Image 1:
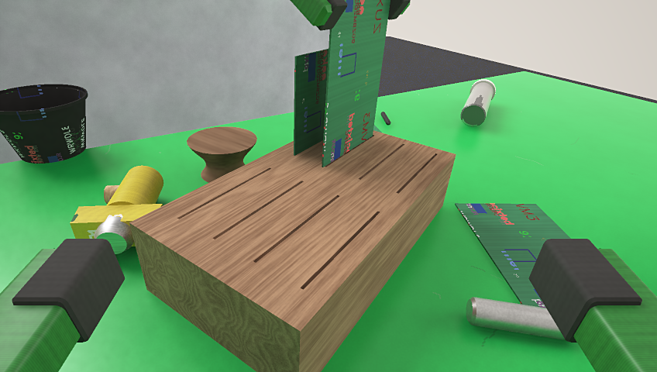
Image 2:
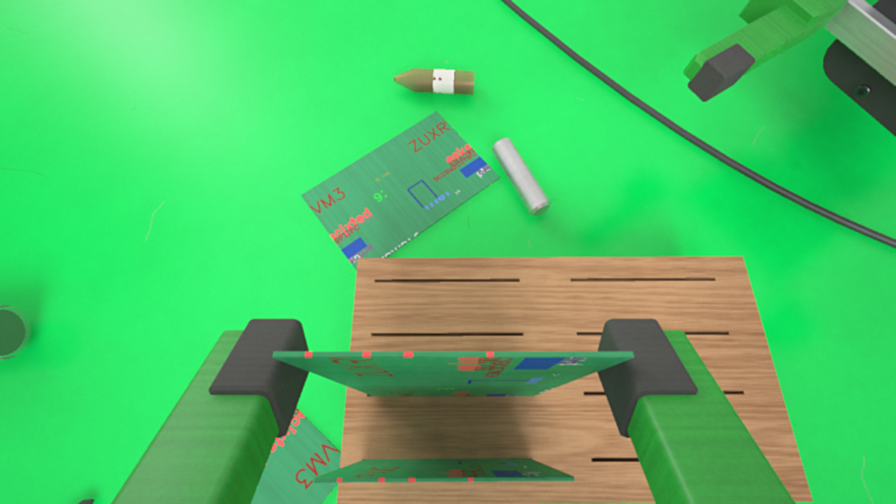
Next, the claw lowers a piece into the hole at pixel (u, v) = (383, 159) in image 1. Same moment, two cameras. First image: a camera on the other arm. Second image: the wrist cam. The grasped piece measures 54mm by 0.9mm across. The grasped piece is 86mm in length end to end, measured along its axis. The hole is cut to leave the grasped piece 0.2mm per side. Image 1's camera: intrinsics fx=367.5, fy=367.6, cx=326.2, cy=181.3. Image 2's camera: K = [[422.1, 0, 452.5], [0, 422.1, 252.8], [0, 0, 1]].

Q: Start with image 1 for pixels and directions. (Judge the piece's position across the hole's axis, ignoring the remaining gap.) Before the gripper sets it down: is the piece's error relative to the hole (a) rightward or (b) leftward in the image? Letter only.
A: b

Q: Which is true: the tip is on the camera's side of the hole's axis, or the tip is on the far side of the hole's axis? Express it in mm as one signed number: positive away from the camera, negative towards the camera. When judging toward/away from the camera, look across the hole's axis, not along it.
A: 7

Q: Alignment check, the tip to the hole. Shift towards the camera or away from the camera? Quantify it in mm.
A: Towards, 7 mm

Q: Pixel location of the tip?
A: (349, 150)

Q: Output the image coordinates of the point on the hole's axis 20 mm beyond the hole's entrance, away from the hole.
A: (389, 125)

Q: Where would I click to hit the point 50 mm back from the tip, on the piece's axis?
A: (358, 58)

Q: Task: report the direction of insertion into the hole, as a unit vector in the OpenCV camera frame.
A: [-0.06, 0.86, 0.50]

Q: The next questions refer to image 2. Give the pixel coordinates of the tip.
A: (453, 395)

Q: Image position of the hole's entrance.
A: (447, 334)

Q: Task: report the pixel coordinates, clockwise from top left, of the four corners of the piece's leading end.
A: (377, 393), (528, 393), (529, 396), (377, 396)

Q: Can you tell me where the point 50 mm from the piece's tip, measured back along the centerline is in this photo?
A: (453, 379)

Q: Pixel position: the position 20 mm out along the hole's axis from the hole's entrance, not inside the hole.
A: (446, 321)

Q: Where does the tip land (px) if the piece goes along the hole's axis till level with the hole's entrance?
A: (453, 395)

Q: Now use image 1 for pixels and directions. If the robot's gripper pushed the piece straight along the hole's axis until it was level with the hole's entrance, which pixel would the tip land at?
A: (349, 150)
